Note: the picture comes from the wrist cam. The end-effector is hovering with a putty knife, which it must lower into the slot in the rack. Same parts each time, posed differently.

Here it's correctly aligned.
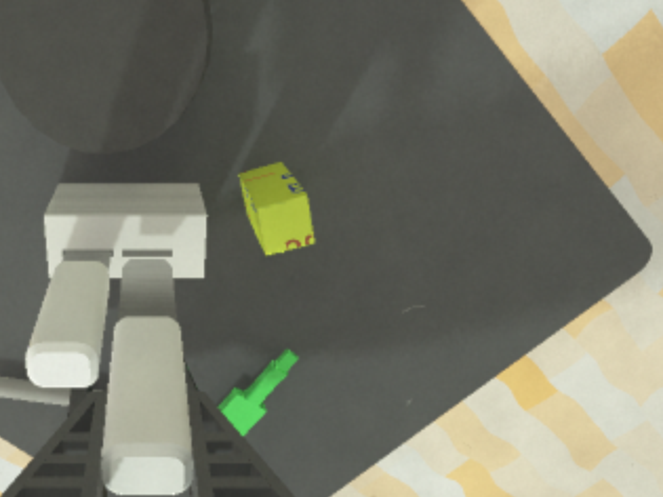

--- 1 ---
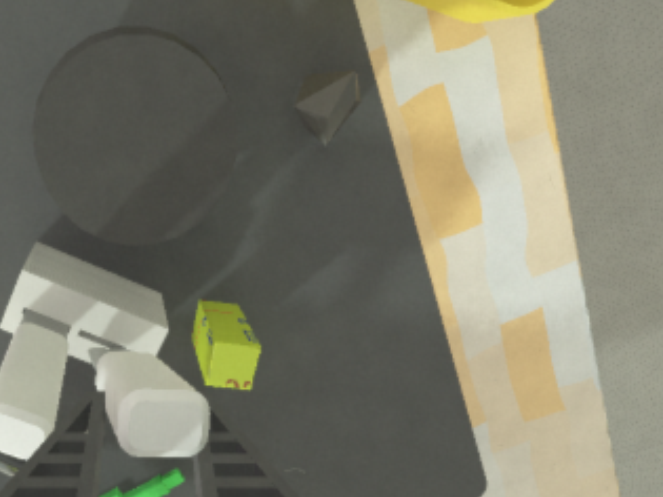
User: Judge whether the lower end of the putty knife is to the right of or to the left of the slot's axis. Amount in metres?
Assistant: 0.0030 m right

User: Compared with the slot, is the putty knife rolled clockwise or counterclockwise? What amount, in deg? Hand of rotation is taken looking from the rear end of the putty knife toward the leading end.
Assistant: 19.2° counterclockwise

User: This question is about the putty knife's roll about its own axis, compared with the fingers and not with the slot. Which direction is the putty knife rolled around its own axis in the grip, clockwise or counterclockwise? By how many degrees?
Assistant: 3.5° clockwise

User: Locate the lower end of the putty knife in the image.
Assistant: [108, 348]

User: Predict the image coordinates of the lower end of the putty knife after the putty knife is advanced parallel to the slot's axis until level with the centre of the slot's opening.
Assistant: [109, 346]
